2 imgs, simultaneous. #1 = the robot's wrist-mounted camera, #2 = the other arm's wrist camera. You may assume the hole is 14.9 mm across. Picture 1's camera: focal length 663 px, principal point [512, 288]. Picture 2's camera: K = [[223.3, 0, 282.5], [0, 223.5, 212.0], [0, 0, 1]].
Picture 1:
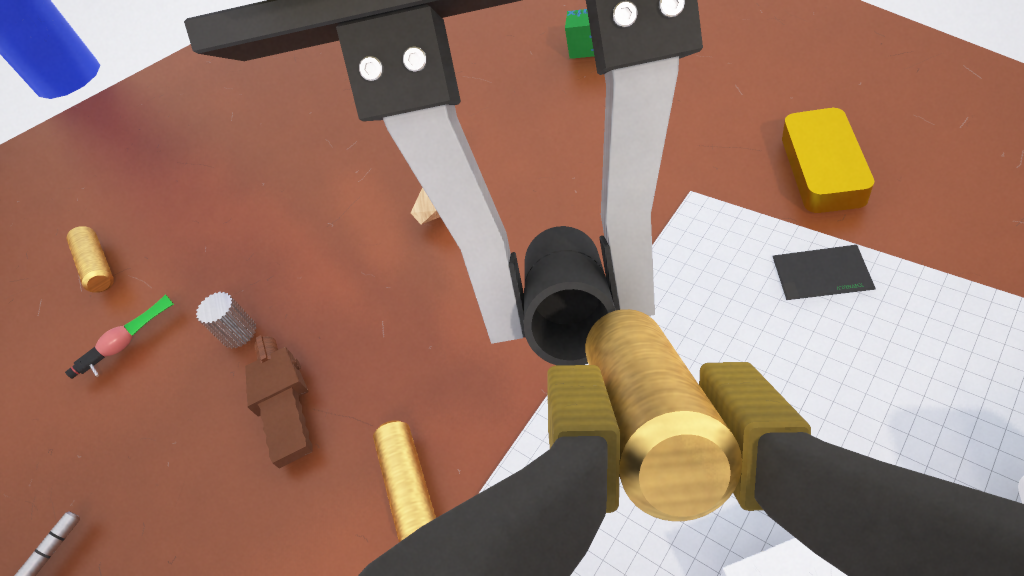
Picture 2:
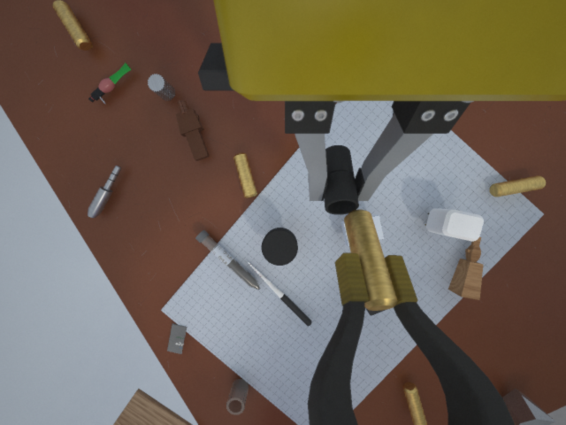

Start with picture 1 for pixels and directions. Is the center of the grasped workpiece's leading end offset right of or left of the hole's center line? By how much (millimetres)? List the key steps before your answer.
Tip at [623, 343], hole at [570, 325]
Gap along the axis ≈ 2.2 mm
Pushed straight in, it lands at [621, 338]
Its miss has a component of 47.2 px right
Scale that way ≈ 5.28 px/mm
Offset = 47.2 / 5.28 = 8.9 mm
Answer: 8.9 mm right

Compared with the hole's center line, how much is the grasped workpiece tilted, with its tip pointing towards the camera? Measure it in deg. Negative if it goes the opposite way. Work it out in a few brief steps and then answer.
Tip at [623, 343]
30 mm back along its center line: [654, 410]
If it were straight, that would be at [650, 436]
The difference has a component of 23.2 px closer to the camera
At about 5.82 px/mm, that's 23.2 / 5.82 = 4.0 mm
Its rear end leans asin(4.0 / 30) = 8° that way, so its tip points farther from the camera
Answer: -8

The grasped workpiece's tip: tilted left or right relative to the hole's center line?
left

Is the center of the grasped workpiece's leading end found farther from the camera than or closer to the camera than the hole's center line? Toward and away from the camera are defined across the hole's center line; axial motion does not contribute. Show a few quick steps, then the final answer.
Picture 1: tip at [623, 343], hole at [570, 325]
Picture 2: tip at [356, 215], hole at [341, 207]
Let g be the gap along the axis, d the offset away from picture 1's camera, and s the offset to the right in picture 1
s ≈ 8.9 mm
In picture 1 it looks 4.7 mm out along the axis: 0.43 g + 0.9 d - 0.07 s = 4.7
In picture 2 it looks 5.1 mm out along the axis: 0.89 g + 0.44 d + 0.11 s = 5.1
Solving: g = 2.2 mm, d = 4.8 mm
Answer: farther
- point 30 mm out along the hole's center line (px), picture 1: [582, 411]
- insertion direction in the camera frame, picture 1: [0.02, -0.37, 0.93]
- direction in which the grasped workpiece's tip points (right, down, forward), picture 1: [0.01, -0.24, 0.97]
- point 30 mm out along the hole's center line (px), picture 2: [348, 262]
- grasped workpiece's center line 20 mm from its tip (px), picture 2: [365, 248]
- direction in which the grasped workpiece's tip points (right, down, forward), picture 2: [-0.03, -0.82, 0.57]
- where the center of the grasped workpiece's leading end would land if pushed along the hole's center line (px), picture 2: [356, 211]

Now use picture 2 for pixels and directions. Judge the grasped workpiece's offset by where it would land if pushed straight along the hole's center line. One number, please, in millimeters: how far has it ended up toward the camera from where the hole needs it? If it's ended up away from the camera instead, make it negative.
-7.2 mm

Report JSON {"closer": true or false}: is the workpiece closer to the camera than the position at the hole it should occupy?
{"closer": false}

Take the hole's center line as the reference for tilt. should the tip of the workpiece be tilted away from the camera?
no

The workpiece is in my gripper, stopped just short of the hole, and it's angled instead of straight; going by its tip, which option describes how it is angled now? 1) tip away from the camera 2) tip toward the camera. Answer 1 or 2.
1
